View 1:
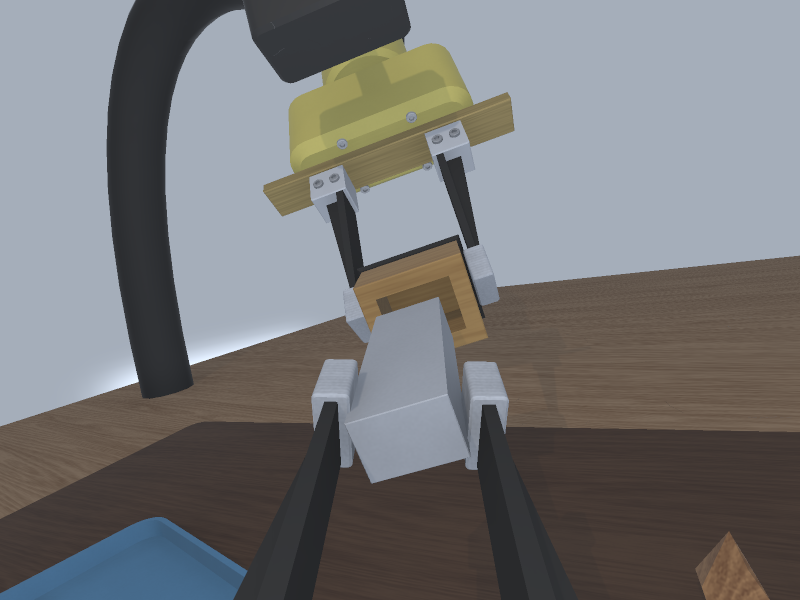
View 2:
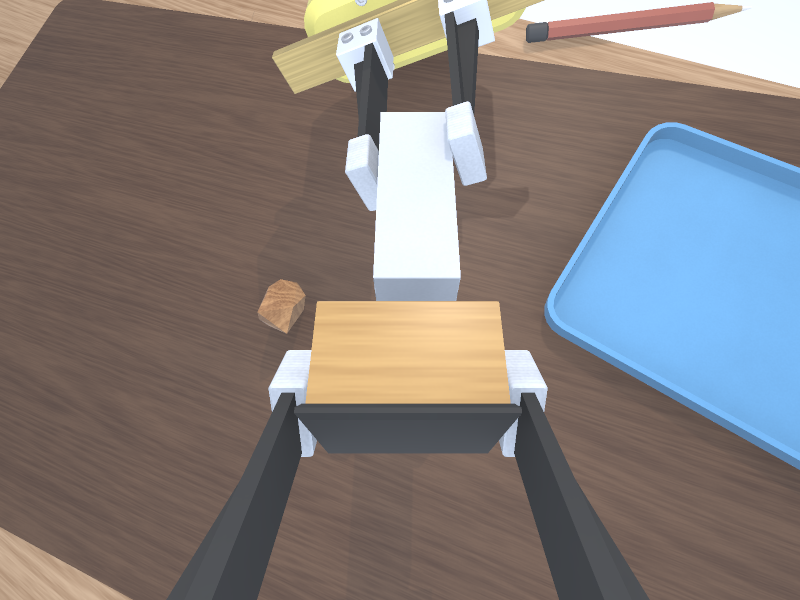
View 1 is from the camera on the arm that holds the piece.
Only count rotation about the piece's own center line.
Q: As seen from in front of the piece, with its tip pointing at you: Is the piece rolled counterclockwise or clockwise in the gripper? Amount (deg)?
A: 20° clockwise
